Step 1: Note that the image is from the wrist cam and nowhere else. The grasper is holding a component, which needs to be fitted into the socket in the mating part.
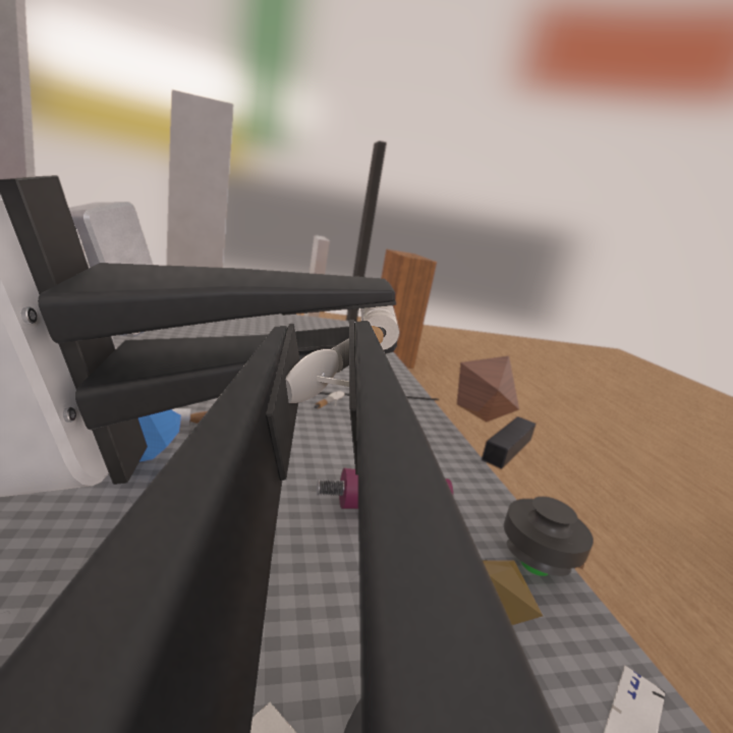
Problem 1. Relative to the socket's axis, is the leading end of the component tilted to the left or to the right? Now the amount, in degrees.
Right, 28 deg
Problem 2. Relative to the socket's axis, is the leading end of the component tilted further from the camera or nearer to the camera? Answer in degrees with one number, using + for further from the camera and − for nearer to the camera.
8
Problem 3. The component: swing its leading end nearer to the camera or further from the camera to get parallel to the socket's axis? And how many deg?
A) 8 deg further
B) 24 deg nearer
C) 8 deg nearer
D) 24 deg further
C
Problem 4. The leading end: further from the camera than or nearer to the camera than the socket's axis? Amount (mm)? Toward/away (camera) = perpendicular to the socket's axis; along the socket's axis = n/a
Nearer, 3.6 mm
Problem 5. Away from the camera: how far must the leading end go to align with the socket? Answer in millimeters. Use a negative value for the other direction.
3.6
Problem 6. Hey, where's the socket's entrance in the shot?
(380, 332)
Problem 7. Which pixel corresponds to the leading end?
(381, 331)
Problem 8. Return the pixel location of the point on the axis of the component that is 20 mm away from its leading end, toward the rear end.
(350, 351)
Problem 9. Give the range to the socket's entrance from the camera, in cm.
15.1 cm
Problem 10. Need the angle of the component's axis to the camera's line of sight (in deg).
31 deg
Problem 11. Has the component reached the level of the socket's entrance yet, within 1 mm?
No
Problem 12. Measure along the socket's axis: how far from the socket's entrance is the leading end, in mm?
8.0 mm
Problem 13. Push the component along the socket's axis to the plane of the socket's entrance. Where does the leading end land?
(379, 322)
